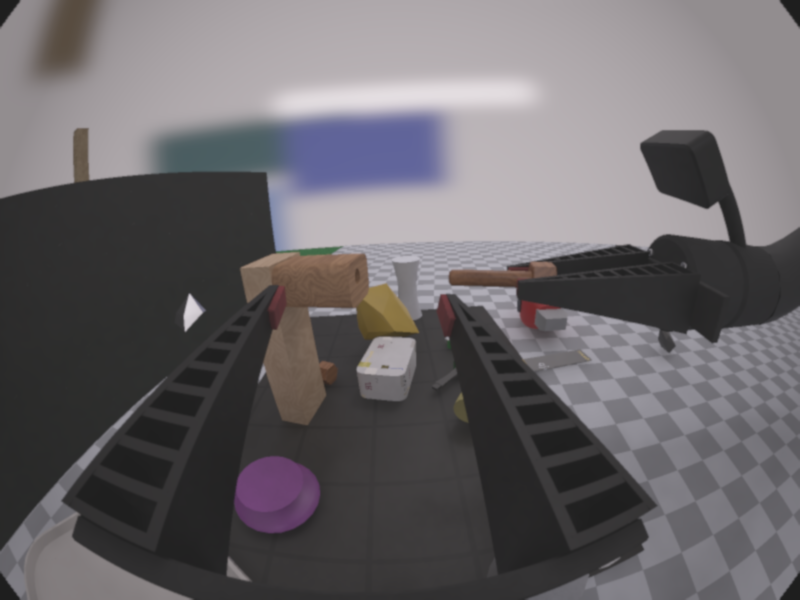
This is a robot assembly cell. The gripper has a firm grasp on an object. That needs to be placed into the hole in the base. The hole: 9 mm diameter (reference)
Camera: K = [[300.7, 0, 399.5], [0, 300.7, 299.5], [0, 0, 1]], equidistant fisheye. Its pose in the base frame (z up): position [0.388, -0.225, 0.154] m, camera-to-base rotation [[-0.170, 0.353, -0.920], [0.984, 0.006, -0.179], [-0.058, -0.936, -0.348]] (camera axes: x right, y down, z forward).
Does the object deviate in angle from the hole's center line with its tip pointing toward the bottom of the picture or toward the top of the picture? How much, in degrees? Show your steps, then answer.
Tip at (449, 277)
30 mm back along its center line: (506, 279)
If it were straight, that would be at (505, 278)
The difference has a component of 1.0 px toward the bottom of the picture
At about 1.92 px/mm, that's 1.0 / 1.92 = 0.5 mm
Its rear end leans asin(0.5 / 30) = 1° that way, so its tip points toward the top of the picture
=> up, 1 deg

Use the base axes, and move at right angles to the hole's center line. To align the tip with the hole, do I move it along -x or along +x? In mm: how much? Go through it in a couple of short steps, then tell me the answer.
Move toward the bottom of the picture ≈ -0.9 mm, along [0.28, 0.00, -0.96]
Move to the far side ≈ 5.0 mm, along [-0.96, 0.01, -0.28]
x: -0.9 × 0.28 + 5.0 × -0.96 = -5.1 mm
=> -x, 5.1 mm

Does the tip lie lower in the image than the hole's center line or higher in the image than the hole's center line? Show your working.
Tip at (449, 277), hole at (357, 276)
Gap along the axis ≈ 51.9 mm
Pushed straight in, it lands at (354, 277)
Its miss has a component of 1.6 px toward the bottom of the picture
Scale that way ≈ 1.77 px/mm
Offset = 1.6 / 1.77 = 0.9 mm
=> lower

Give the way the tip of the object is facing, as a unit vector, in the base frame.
[-0.07, -1.00, 0.00]

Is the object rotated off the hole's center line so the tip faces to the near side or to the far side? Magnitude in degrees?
far side, 3 deg

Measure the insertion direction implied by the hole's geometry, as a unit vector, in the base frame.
[-0.01, -1.00, 0.00]

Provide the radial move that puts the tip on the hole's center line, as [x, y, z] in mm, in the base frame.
[-5.0, 0.1, -0.5]

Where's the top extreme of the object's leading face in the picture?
(449, 271)

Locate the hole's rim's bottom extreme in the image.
(357, 284)

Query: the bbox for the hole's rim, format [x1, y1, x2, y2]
[354, 268, 359, 284]

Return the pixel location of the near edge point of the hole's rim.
(354, 276)

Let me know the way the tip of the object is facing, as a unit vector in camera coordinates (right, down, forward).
[-0.97, -0.03, 0.24]

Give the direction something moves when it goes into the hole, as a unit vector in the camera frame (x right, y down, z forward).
[-0.98, -0.01, 0.19]

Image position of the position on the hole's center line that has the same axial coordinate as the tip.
(449, 275)

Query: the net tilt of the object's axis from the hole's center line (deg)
3 deg

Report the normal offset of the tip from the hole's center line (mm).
5.0 mm
